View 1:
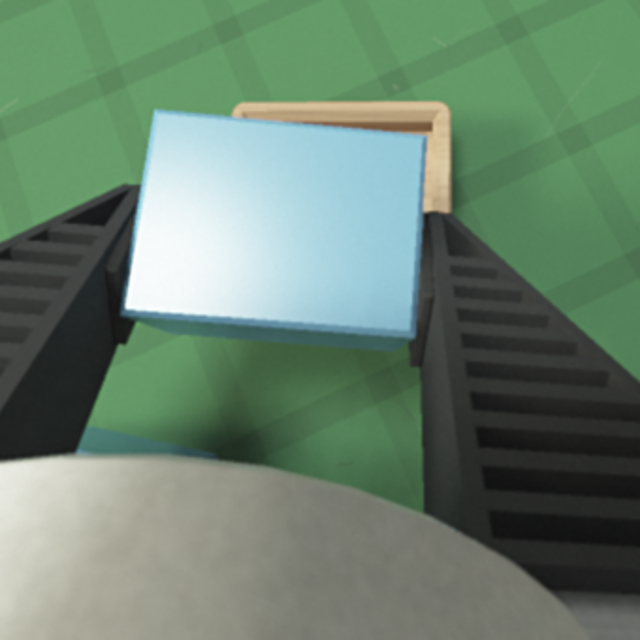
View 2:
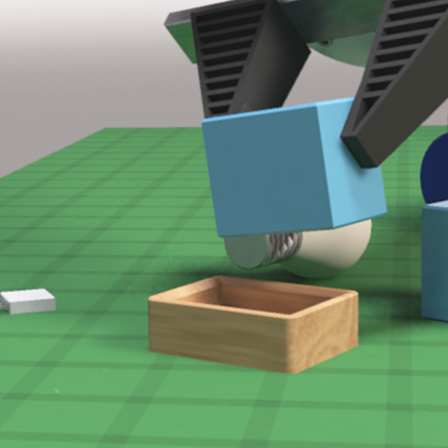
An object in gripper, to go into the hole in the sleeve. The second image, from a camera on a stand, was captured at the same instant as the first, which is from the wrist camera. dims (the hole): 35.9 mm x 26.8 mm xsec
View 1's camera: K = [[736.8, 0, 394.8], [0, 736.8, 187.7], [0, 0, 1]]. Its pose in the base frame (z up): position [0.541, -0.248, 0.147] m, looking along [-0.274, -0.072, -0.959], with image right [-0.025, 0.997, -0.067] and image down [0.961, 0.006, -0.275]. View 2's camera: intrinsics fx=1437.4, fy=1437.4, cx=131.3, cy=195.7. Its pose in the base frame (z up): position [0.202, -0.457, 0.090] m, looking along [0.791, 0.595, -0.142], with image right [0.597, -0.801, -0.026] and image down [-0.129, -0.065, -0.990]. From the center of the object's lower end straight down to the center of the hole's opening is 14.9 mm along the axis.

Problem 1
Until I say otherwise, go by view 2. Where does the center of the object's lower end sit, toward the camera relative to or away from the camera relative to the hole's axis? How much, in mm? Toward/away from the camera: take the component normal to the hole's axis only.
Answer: 13.0 mm away
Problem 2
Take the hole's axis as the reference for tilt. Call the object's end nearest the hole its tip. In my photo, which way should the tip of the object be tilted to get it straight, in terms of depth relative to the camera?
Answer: Away from the camera
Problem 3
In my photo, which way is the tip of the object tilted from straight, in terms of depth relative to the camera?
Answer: Toward the camera
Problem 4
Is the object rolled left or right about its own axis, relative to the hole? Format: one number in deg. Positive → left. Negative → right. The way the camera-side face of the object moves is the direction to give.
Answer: +3
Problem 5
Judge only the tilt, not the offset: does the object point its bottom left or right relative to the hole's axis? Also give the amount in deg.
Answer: 7° right
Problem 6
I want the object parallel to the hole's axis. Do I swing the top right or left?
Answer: Right
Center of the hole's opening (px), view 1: (336, 184)
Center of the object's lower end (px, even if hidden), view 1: (293, 262)
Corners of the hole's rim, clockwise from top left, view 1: (249, 118), (432, 117), (430, 255), (237, 252)
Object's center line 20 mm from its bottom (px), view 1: (286, 237)
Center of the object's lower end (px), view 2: (302, 227)
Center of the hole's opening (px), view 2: (252, 294)
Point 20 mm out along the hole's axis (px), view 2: (251, 215)
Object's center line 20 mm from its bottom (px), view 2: (291, 150)
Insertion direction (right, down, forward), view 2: [0.03, 0.99, 0.14]
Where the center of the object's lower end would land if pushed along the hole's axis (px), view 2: (302, 283)
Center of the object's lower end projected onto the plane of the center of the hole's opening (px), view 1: (309, 276)
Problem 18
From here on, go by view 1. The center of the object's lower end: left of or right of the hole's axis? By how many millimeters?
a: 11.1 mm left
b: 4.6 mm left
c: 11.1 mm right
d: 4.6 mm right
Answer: b
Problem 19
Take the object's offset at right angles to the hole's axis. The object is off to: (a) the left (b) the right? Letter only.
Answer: a
